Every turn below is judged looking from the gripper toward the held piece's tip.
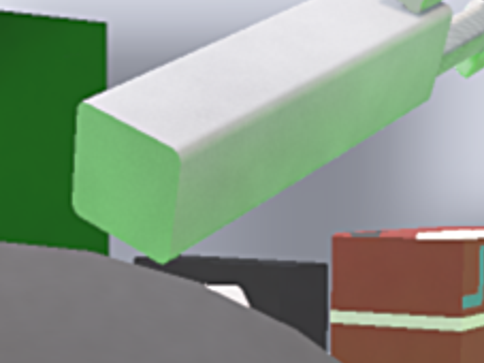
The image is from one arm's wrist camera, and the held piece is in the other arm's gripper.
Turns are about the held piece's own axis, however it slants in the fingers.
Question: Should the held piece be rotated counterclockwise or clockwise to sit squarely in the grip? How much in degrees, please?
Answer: Counterclockwise, 20°
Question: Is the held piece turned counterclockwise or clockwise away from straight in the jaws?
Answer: Clockwise
